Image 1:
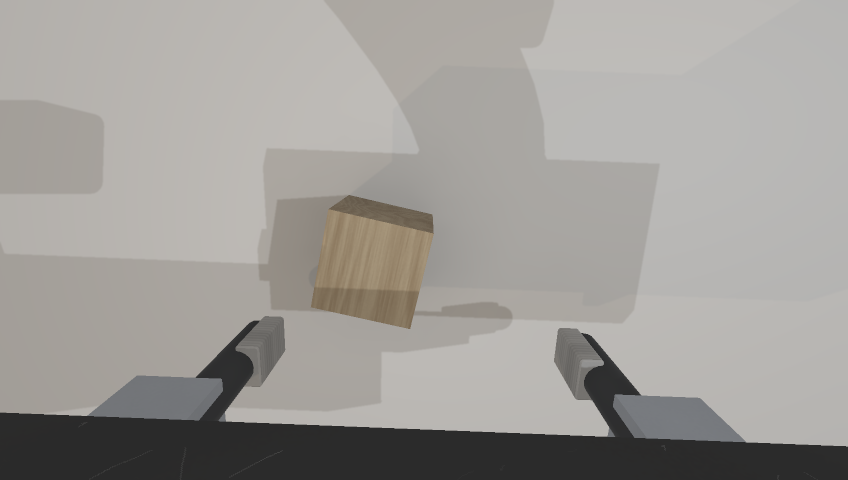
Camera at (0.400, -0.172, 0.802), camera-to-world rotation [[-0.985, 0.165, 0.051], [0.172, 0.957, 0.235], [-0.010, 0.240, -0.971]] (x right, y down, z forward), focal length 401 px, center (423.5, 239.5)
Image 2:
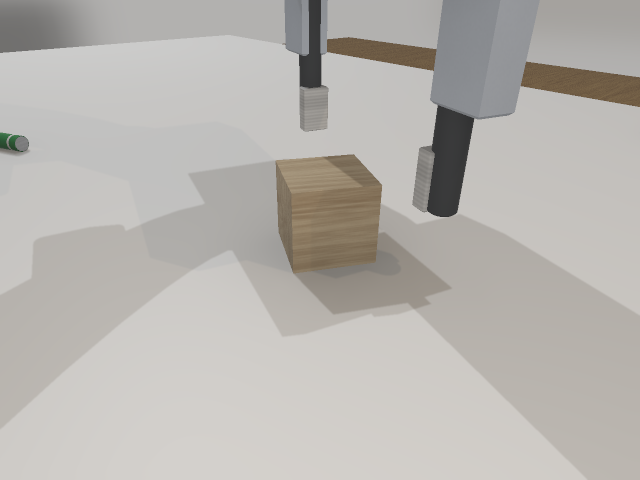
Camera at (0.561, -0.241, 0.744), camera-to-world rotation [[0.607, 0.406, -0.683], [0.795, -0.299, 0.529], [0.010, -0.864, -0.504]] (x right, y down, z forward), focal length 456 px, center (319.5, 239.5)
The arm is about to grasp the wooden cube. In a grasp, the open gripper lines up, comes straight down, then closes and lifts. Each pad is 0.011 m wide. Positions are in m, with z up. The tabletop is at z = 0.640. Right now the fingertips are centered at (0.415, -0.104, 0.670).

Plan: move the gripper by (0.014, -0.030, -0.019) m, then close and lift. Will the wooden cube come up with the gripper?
Yes
